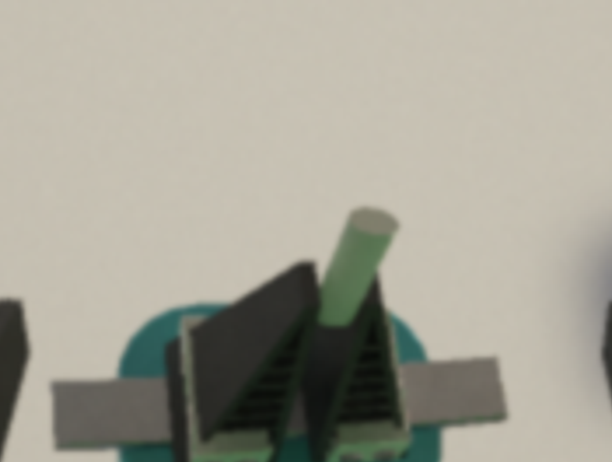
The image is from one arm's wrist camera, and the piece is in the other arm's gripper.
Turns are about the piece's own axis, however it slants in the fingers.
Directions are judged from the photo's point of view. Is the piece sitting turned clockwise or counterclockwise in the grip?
clockwise
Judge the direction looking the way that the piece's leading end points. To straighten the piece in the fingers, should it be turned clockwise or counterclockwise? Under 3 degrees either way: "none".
clockwise
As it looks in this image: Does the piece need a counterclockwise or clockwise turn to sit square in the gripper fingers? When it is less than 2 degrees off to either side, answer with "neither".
counterclockwise
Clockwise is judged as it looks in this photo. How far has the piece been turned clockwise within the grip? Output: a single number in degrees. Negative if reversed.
15
